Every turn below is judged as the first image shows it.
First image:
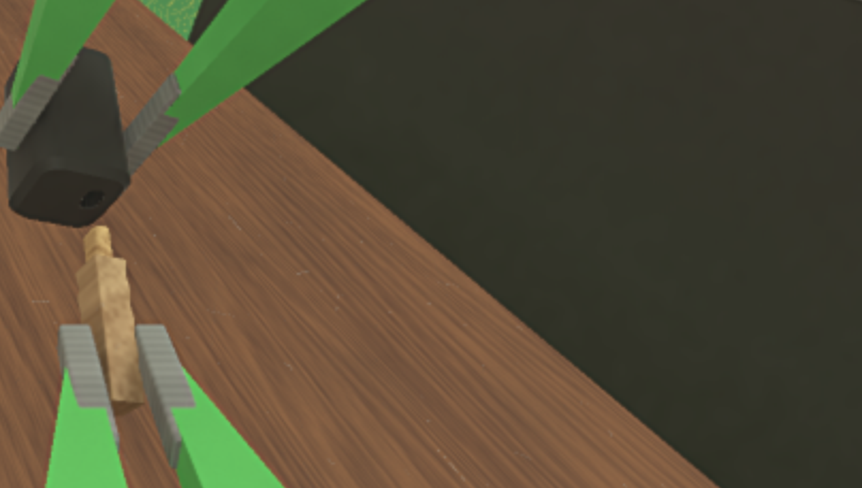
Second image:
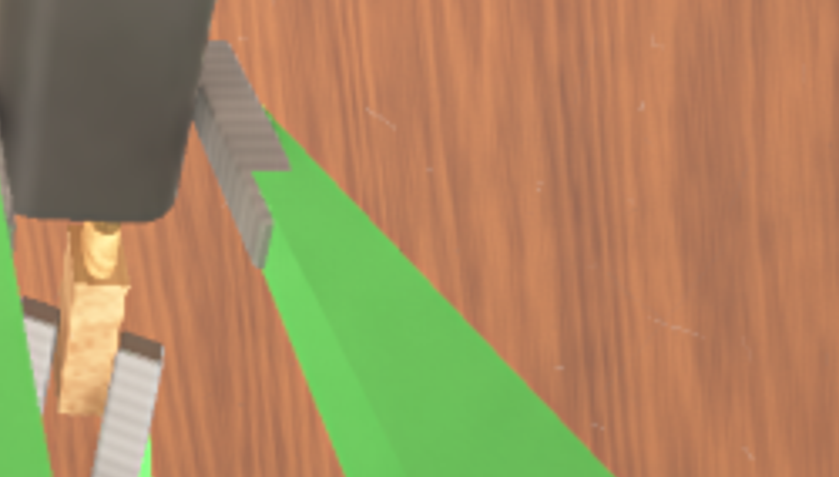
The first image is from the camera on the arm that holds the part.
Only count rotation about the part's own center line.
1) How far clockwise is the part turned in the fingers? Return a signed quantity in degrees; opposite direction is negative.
19

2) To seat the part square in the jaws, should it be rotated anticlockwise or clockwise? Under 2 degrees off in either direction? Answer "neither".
Anticlockwise

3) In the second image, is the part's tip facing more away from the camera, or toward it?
Toward
